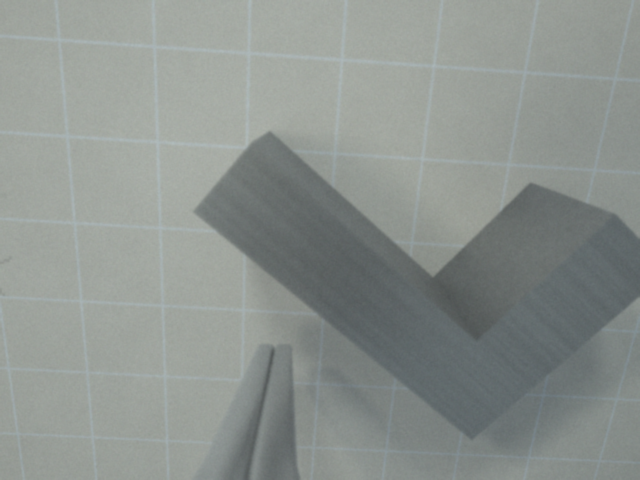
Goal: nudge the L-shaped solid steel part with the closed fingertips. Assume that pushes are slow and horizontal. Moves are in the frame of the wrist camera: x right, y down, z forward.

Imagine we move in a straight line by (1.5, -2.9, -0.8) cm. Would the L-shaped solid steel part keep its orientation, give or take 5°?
No
